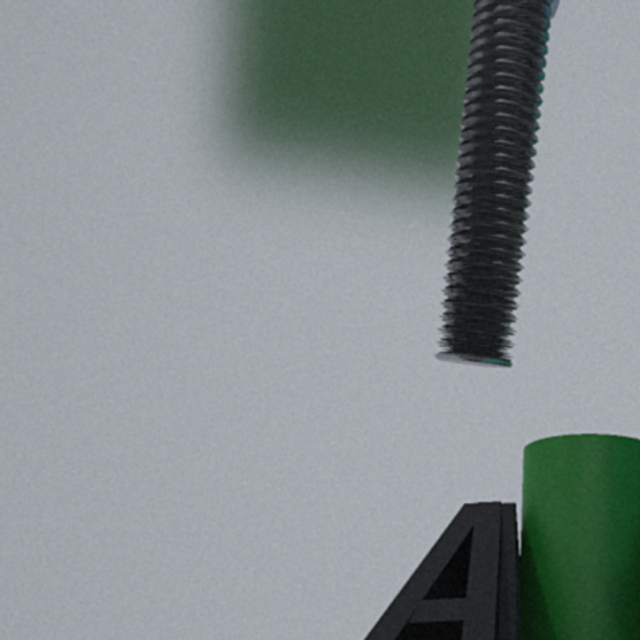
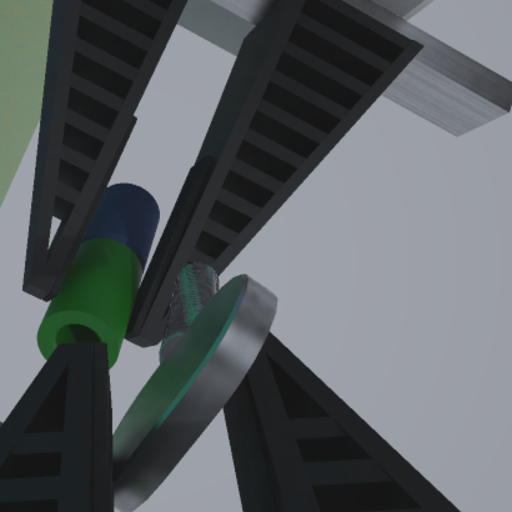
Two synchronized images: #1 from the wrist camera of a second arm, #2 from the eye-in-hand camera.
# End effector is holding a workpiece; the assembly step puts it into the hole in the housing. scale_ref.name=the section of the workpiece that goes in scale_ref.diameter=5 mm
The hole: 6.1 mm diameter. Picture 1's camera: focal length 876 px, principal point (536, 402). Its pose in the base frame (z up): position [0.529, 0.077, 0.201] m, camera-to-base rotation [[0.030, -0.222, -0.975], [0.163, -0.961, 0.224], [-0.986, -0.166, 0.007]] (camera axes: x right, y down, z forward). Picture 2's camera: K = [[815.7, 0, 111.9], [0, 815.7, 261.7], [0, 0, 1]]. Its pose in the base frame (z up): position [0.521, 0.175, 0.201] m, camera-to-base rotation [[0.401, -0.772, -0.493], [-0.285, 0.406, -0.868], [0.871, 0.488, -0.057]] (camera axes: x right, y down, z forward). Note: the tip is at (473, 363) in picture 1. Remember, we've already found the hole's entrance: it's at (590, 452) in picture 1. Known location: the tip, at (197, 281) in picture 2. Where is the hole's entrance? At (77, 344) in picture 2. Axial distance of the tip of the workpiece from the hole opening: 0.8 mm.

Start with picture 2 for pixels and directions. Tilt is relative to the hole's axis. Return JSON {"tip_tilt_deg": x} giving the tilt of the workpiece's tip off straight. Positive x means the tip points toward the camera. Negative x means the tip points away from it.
{"tip_tilt_deg": -17.8}
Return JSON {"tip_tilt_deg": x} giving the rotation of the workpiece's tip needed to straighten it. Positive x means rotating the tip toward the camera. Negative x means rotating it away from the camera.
{"tip_tilt_deg": 17.8}
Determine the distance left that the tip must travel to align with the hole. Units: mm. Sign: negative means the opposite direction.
+11.9
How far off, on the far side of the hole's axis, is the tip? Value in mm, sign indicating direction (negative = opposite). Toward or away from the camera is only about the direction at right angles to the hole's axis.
-15.3
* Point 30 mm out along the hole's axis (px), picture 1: (591, 132)
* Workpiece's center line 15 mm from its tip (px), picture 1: (500, 122)
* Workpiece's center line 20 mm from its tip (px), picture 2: (188, 342)
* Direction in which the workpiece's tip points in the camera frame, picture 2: [0.14, -0.26, 0.95]
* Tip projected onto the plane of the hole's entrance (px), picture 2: (198, 277)
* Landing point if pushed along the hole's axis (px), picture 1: (472, 376)
